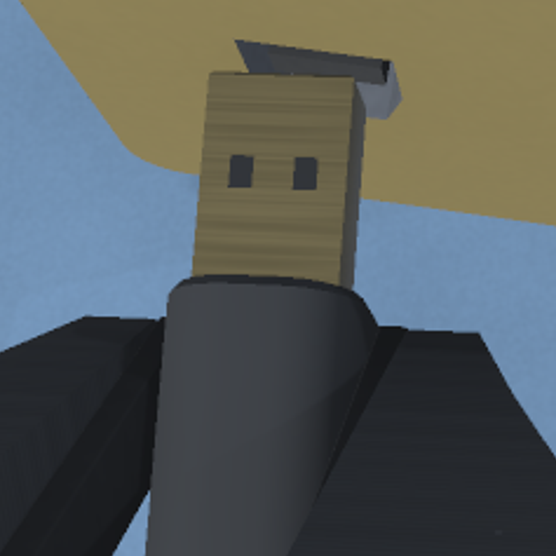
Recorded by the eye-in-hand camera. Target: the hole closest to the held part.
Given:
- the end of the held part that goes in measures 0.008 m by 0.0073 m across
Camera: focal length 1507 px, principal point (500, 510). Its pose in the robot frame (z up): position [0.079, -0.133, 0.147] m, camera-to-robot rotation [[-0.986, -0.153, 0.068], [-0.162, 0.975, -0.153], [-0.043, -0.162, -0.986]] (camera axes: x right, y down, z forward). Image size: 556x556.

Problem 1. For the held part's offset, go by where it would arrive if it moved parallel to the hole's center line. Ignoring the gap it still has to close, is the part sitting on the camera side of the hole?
No
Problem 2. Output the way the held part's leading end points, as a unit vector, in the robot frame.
[0.10, -0.99, 0.04]
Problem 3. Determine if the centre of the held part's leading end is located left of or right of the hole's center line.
Left
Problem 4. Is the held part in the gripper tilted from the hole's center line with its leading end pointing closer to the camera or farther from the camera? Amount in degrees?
Closer, 1°
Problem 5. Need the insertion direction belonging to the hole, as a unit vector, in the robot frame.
[0.00, -1.00, 0.00]
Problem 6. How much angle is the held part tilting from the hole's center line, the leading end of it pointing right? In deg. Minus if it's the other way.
-6
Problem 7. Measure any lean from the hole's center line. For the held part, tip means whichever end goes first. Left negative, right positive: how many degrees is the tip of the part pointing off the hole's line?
-6°
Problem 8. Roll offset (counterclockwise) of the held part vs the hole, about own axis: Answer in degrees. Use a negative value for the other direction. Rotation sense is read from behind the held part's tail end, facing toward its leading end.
1
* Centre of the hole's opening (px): (324, 83)
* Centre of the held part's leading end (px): (295, 98)
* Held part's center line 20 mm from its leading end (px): (267, 445)
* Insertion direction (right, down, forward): [0.16, -0.97, 0.15]
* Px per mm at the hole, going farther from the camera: 7.2
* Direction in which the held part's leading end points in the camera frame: [0.06, -0.99, 0.12]
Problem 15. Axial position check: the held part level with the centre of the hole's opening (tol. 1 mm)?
Yes
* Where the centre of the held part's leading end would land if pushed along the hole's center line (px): (296, 88)
